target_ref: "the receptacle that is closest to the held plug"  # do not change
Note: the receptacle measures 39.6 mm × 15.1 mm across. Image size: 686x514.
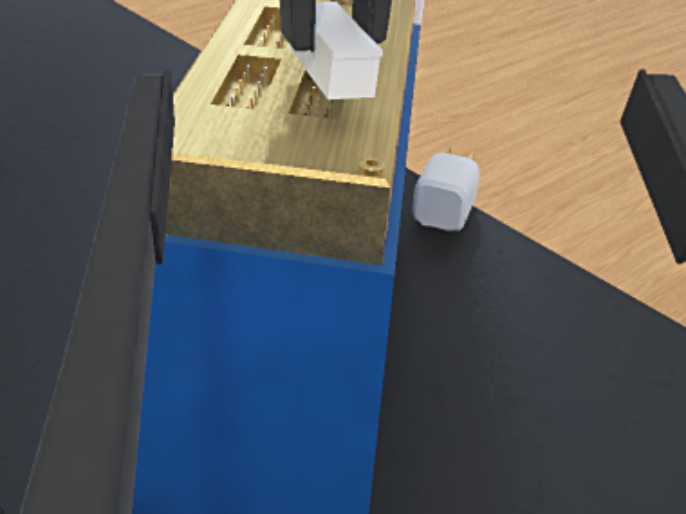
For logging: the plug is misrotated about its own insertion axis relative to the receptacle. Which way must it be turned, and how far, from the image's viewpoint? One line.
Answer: clockwise 26 degrees
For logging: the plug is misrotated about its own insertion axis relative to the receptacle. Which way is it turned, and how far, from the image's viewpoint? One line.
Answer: counterclockwise 26 degrees
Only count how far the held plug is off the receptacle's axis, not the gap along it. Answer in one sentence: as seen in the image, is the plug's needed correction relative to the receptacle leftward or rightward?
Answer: Its needed correction is leftward.
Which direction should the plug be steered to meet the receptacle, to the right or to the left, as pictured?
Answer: It should be steered to the left.
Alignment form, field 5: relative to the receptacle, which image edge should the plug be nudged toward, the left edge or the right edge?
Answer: Left edge
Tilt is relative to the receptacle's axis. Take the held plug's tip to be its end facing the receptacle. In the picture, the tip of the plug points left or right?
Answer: left
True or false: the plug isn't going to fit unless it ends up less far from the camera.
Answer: False
